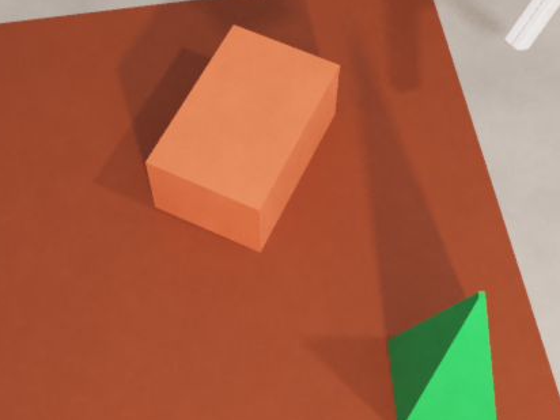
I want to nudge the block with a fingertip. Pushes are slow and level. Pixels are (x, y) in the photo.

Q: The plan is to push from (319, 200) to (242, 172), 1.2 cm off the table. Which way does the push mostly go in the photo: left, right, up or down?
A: left

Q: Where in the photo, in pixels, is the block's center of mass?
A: (246, 136)

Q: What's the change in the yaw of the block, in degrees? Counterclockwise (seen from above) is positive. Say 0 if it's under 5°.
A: -23
